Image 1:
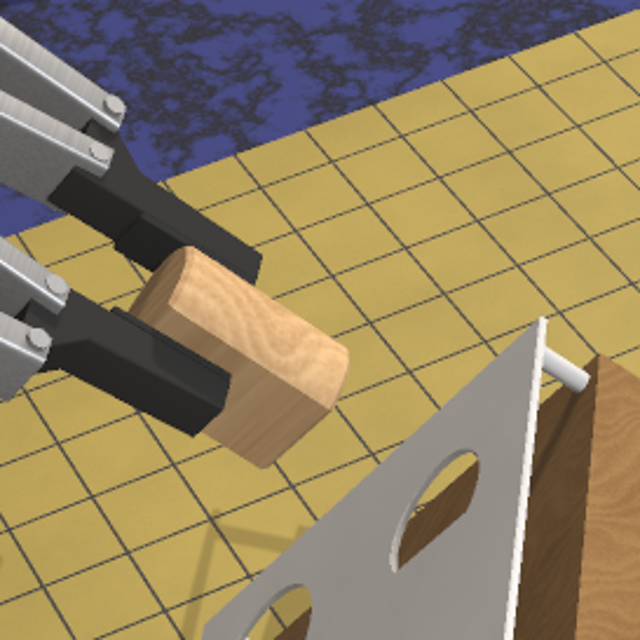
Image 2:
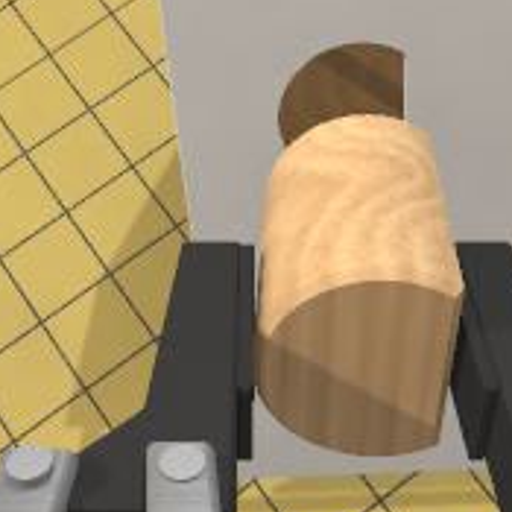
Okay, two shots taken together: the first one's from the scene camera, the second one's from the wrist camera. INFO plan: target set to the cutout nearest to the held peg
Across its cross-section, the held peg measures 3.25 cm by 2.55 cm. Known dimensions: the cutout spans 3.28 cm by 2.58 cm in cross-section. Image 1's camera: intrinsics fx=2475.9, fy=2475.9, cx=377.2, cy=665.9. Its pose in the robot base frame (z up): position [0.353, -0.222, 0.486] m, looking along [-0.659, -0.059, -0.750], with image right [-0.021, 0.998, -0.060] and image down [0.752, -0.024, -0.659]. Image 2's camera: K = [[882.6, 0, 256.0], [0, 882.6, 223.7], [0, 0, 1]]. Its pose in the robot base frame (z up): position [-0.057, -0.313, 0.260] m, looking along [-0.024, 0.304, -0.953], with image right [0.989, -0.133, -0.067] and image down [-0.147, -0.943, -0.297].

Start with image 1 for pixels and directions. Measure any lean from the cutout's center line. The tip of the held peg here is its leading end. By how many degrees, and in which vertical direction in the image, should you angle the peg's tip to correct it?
2° up
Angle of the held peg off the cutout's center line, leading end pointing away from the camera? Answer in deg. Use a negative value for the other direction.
-2
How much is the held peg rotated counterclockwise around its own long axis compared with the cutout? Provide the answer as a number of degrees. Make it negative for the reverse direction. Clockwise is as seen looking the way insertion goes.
-4
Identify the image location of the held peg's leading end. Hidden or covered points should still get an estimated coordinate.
(308, 412)
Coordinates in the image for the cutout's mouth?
(434, 512)
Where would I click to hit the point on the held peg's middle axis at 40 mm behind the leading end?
(154, 314)
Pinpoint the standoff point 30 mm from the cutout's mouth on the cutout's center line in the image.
(324, 446)
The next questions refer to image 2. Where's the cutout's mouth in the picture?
(358, 118)
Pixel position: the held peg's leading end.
(362, 199)
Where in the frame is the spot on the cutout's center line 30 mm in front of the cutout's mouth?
(372, 195)
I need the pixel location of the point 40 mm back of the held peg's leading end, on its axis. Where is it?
(377, 363)
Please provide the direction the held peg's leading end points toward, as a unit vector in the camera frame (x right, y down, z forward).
[0.05, -0.55, 0.83]
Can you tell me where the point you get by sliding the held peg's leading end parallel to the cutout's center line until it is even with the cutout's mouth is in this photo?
(346, 101)
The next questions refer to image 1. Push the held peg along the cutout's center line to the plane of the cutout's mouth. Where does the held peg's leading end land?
(445, 496)
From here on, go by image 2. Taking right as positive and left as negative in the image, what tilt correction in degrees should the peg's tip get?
-2°
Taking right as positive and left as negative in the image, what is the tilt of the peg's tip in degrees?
2°
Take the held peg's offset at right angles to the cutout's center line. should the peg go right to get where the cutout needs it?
yes
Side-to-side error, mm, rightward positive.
-1.8 mm
